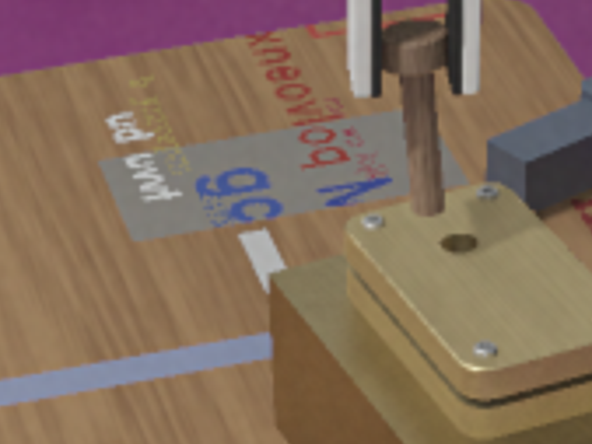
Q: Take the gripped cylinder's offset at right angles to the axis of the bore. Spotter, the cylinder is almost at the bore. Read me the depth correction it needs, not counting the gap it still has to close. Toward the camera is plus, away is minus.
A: -6.0 mm
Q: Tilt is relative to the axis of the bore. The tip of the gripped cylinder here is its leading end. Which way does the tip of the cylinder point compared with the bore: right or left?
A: Right
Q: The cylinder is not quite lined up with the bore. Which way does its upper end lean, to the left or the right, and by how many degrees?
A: To the left, 4°
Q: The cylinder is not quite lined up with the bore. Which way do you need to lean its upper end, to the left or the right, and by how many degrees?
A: To the right, 4°
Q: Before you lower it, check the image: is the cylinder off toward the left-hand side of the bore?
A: Yes
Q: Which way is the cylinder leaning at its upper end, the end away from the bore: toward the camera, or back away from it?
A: Back away from it
